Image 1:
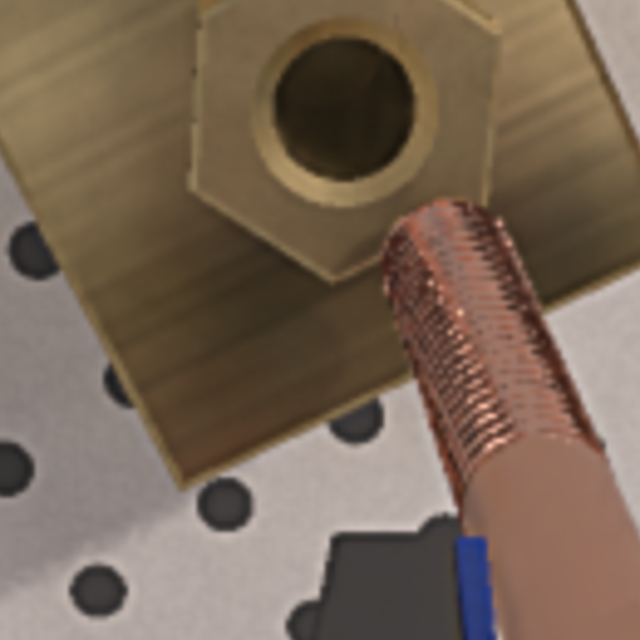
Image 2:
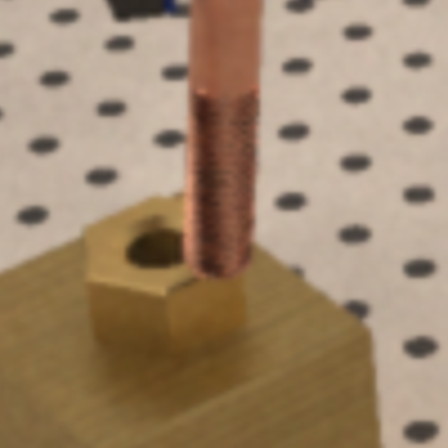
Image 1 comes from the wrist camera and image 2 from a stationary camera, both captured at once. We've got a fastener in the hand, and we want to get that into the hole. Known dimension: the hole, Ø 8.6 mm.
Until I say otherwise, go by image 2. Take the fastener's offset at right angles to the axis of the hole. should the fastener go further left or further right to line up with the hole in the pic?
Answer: further left
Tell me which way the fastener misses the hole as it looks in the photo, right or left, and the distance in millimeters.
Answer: Right, 6.3 millimeters
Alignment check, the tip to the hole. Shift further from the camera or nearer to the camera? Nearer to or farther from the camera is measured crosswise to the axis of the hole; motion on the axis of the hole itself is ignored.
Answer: further
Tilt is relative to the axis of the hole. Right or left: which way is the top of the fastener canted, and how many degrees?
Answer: Right, 5 degrees
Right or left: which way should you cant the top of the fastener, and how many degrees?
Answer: Left, 5 degrees
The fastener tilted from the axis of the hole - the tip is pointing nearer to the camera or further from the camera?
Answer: further
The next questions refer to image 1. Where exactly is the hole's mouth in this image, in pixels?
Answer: x=345, y=112
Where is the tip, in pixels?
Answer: x=444, y=258
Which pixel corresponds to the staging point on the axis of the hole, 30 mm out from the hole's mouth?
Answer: x=374, y=198
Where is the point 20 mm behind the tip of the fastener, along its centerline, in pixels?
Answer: x=505, y=414
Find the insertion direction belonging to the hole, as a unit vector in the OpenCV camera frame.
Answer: [0.01, -0.32, 0.95]
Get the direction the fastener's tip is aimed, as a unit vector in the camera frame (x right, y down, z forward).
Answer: [-0.07, -0.52, 0.85]
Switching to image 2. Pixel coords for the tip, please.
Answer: x=218, y=257
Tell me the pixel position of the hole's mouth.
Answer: x=160, y=241
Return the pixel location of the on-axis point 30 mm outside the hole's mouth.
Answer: x=133, y=22
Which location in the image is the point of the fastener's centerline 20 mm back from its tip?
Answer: x=222, y=135
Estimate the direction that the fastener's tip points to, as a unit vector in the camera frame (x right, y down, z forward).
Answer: [-0.14, 0.70, 0.70]
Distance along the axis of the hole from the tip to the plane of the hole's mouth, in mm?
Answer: 2.3 mm
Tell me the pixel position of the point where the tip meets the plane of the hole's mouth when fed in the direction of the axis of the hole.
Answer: x=220, y=273
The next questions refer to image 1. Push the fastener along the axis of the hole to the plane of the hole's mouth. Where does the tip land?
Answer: x=441, y=250
